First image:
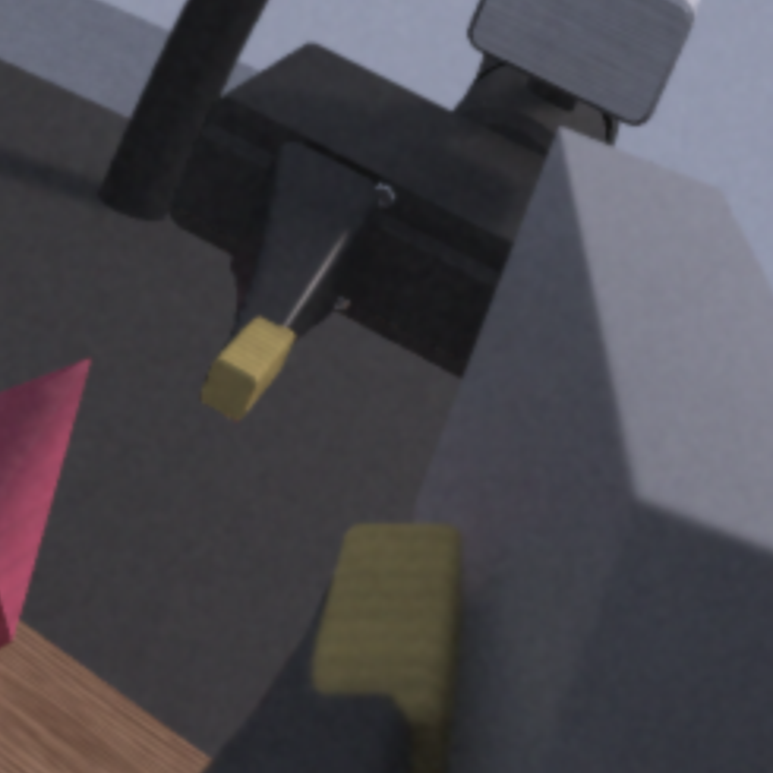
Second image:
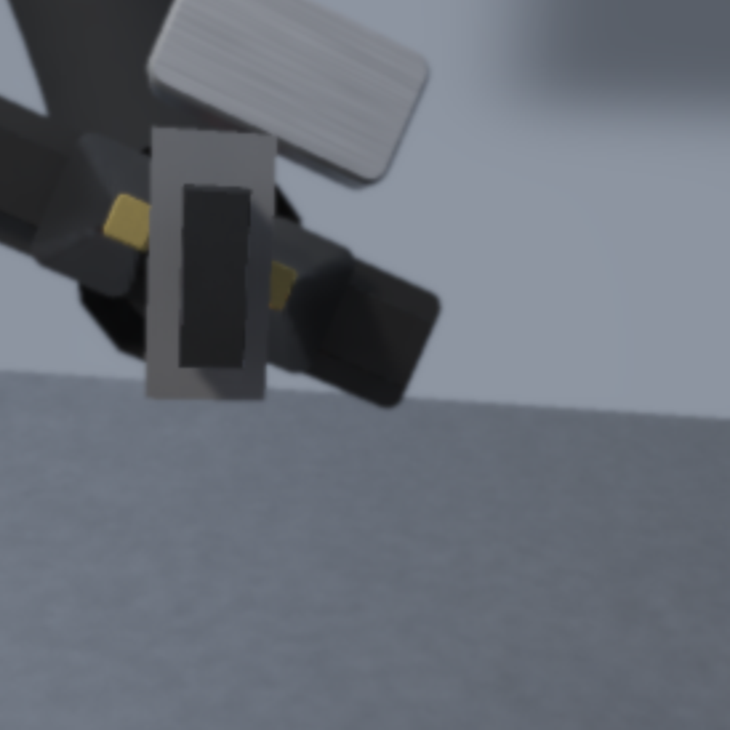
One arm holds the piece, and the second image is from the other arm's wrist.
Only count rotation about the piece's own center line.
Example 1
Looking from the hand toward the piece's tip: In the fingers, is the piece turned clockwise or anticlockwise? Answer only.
clockwise

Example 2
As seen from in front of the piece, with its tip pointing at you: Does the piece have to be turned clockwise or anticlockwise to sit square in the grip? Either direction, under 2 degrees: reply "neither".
clockwise
